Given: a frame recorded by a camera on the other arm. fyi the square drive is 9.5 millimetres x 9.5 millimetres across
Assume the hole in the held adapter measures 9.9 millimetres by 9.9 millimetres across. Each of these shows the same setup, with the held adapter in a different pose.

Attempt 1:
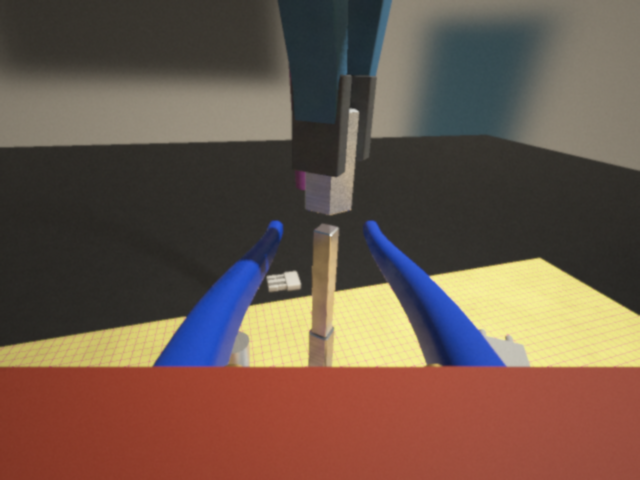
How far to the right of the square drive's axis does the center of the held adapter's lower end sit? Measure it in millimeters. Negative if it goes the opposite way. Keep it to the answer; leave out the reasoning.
0.0

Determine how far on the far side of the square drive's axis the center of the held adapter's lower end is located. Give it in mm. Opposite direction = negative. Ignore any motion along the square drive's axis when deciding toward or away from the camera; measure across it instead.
0.0
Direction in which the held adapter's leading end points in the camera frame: [-0.03, 0.89, 0.45]
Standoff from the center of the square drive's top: 12.3 mm

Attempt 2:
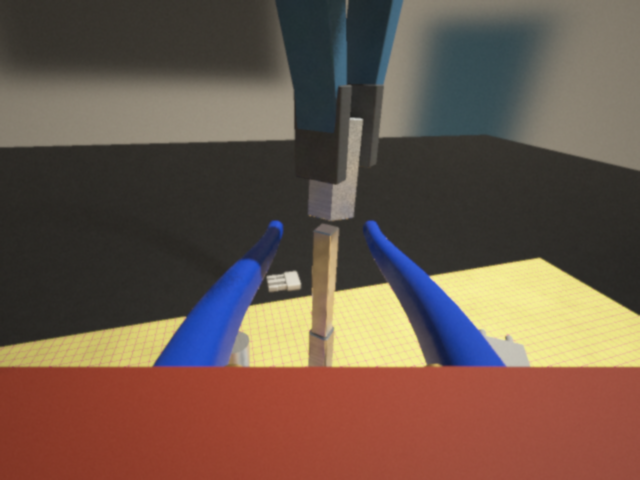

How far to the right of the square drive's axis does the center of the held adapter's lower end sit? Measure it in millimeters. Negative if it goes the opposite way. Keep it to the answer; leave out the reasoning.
+1.7

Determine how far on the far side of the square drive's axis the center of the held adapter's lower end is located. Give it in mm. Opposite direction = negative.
-0.8
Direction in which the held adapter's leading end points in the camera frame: [-0.05, 0.92, 0.39]
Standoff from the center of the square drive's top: 9.1 mm

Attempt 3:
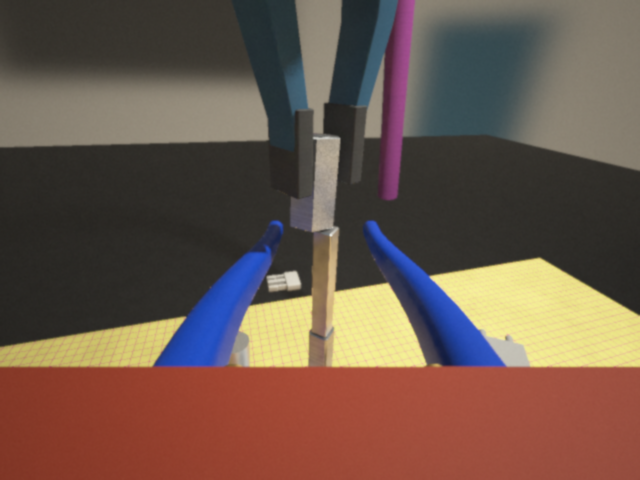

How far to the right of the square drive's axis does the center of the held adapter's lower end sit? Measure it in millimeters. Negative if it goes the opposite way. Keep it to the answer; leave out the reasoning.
-7.4

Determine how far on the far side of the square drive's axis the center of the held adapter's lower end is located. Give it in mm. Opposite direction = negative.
+4.3
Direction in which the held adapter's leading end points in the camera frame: [-0.06, 0.91, 0.40]
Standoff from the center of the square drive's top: 0.8 mm

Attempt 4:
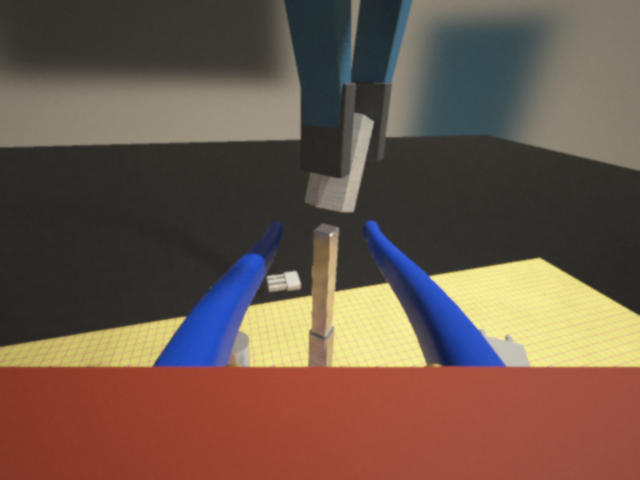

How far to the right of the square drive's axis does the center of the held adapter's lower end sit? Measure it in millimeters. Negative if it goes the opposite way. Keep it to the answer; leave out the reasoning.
+0.8

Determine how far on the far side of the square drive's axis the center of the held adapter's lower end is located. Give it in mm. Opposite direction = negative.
+1.2
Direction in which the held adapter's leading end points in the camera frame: [-0.20, 0.96, 0.18]
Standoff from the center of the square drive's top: 10.8 mm

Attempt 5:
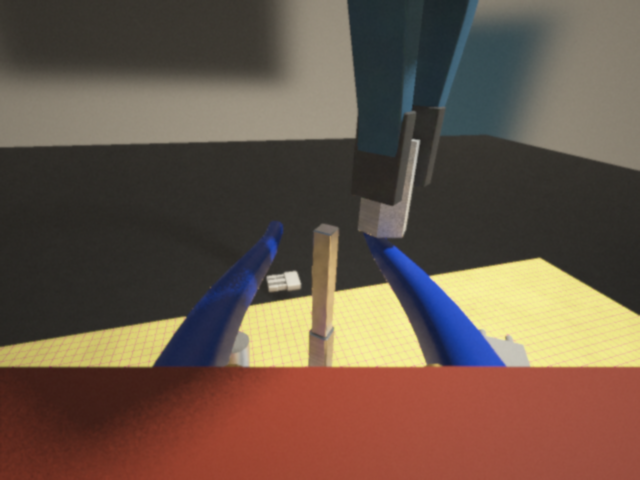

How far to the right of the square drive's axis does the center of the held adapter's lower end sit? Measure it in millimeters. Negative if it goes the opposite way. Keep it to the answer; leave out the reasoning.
+26.3
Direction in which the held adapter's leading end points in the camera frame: [-0.06, 0.94, 0.34]
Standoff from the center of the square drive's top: 1.6 mm

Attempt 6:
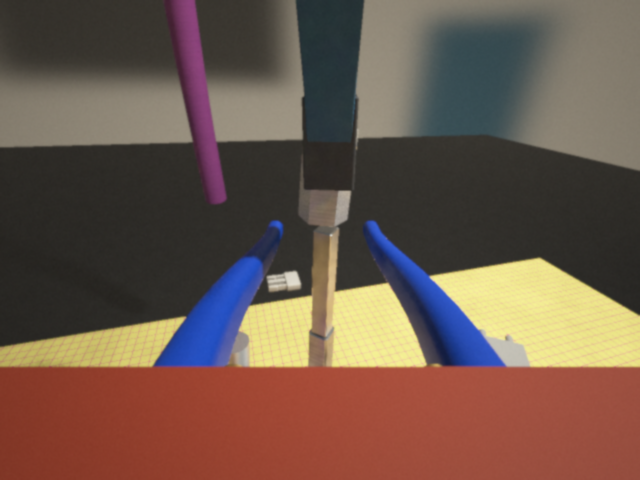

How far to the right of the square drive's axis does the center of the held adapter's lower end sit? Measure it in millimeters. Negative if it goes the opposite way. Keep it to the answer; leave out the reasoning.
-2.0

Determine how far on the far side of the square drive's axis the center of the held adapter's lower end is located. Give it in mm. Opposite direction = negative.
+0.8
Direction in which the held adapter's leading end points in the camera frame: [-0.08, 0.91, 0.42]
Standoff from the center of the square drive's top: 5.3 mm

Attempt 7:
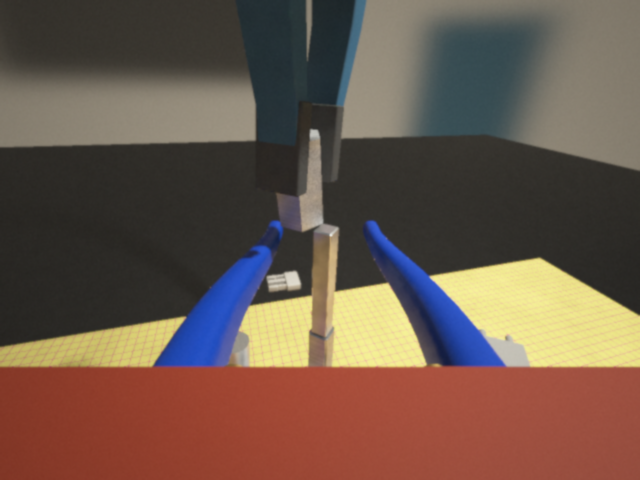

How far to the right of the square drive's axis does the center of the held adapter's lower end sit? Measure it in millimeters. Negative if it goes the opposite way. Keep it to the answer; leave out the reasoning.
-12.2

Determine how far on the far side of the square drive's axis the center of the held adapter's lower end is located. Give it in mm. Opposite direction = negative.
+6.1
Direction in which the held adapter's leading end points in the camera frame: [0.04, 0.82, 0.57]
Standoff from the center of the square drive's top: 2.0 mm

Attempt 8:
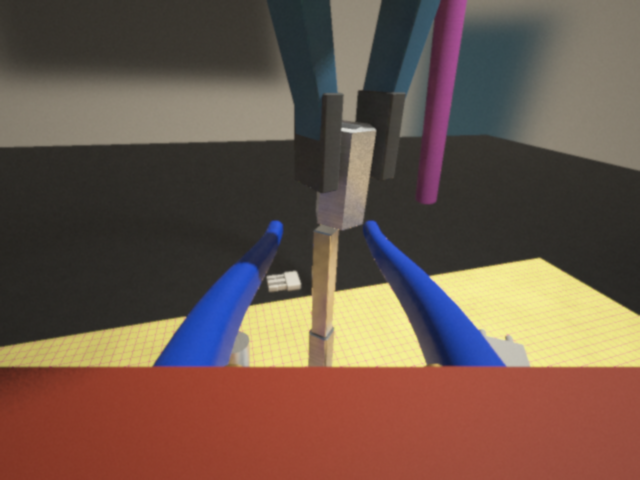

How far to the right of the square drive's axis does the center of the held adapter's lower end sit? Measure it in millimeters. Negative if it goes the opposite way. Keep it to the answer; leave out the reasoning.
+5.5

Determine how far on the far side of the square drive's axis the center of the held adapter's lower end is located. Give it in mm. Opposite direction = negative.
-2.4
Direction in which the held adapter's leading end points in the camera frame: [-0.05, 0.86, 0.50]
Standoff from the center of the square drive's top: 7.0 mm
